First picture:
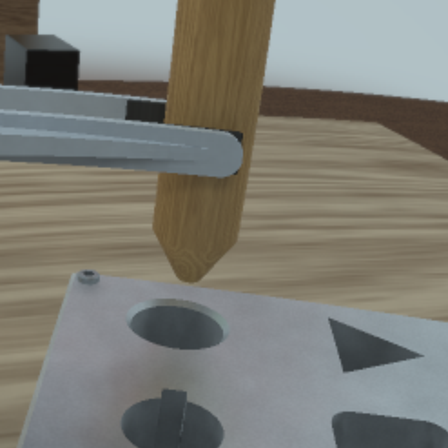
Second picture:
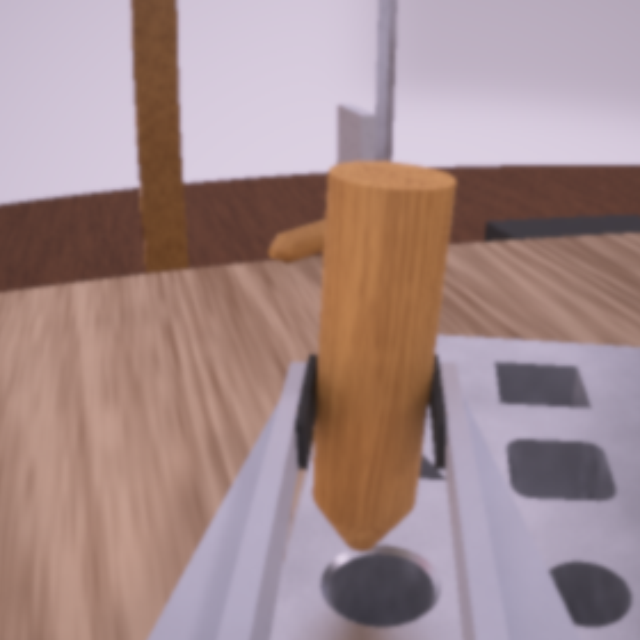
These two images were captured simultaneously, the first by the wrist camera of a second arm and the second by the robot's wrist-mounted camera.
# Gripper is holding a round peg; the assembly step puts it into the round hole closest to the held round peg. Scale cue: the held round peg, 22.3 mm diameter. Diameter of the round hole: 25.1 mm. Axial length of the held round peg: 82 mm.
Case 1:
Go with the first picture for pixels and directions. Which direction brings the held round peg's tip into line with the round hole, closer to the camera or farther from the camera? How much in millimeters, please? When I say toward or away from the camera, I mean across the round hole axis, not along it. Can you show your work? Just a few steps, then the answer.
The first picture: lower end at (188,276), round hole at (177,322)
The second picture: lower end at (360,541), round hole at (381,584)
Let g be the gap along the axis, d the offset away from the first picture's camera, and s the offset to the right in the first picture
s ≈ 1.1 mm
In the first picture it looks 12.5 mm out along the axis: 0.88 g + 0.47 d = 12.5
In the second picture it looks -5.0 mm across the axis (right is positive): -0.99 d + 0.1 s = -5.0
Solving: g = 11.4 mm, d = 5.2 mm
Answer: 5.2 mm closer
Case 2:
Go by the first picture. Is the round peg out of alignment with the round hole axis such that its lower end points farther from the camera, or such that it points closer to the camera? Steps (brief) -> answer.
If it were straight, the round peg would be seen about 65° from end-on
It's seen about 62° from end-on
Its top leans 65 - 62 = 3° closer to the camera, so its lower end points farther from the camera
Answer: farther
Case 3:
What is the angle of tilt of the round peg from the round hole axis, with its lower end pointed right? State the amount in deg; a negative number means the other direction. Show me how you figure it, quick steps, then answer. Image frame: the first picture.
Lower end at (188,276)
50 mm back along its center line: (214,95)
If it were straight, that would be at (213,92)
The difference has a component of 1.4 px right
At about 4.15 px/mm, that's 1.4 / 4.15 = 0.3 mm
Its top leans asin(0.3 / 50) = 0° that way
Answer: 0
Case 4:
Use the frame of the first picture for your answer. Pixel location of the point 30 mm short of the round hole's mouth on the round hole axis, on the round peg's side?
(192,217)
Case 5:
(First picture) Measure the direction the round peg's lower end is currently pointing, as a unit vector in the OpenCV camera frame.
[-0.06, 0.81, 0.59]
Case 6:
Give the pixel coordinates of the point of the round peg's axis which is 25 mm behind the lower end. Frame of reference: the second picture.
(368,449)
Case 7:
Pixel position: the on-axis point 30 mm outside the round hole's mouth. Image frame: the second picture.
(384,480)
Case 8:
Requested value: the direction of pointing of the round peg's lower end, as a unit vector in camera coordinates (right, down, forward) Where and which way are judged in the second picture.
[-0.09, 0.89, 0.45]
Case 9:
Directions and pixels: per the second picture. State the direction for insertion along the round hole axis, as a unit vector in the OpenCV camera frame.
[-0.03, 0.89, 0.45]
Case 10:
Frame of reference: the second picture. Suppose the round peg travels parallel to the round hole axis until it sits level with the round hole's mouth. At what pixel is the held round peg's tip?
(359,578)
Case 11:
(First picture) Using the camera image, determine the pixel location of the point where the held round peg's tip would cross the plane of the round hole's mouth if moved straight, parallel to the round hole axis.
(183,314)
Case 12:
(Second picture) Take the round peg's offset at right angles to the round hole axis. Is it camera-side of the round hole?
No.
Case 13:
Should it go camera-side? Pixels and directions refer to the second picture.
Yes.
